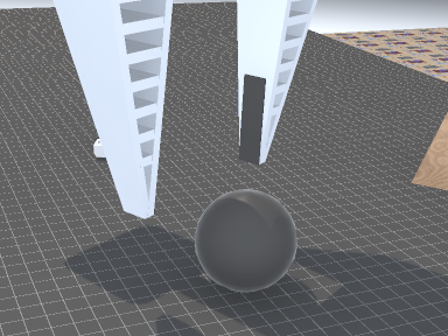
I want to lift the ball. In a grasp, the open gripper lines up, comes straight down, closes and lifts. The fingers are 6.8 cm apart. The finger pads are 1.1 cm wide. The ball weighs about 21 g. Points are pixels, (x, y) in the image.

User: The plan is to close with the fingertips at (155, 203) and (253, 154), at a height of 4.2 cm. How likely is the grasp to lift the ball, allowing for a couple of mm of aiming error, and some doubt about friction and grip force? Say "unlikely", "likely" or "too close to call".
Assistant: unlikely
